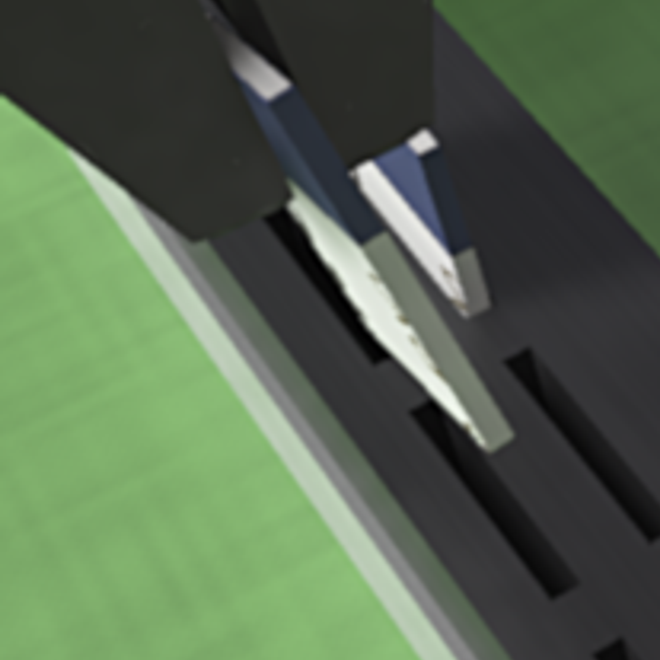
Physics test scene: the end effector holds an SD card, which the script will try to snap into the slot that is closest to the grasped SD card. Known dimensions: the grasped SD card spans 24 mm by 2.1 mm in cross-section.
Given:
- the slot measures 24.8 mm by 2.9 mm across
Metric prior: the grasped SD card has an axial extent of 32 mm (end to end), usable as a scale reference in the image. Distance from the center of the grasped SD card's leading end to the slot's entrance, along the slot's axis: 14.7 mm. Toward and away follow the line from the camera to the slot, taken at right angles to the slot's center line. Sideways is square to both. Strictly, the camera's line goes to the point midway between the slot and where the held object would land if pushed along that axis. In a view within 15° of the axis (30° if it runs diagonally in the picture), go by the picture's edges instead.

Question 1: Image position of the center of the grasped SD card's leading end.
[439, 381]

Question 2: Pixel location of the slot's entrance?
[491, 494]

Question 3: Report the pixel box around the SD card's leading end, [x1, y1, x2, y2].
[371, 315, 515, 454]

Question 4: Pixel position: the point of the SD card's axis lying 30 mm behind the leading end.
[235, 64]

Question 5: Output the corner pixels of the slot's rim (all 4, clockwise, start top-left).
[406, 411], [436, 395], [582, 583], [551, 602]

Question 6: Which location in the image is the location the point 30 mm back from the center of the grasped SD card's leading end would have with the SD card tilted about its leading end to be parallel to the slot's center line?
[336, 90]

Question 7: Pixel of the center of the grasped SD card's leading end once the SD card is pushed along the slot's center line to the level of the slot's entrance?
[480, 496]

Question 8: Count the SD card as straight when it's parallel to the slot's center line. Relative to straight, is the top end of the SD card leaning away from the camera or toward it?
It leans 14 degrees away from the camera.

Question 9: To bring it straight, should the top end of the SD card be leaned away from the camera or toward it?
Lean it 14 degrees toward the camera.

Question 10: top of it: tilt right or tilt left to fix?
right

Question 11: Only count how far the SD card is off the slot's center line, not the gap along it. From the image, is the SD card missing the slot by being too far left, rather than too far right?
Yes

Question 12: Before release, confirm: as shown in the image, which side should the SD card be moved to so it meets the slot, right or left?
Right
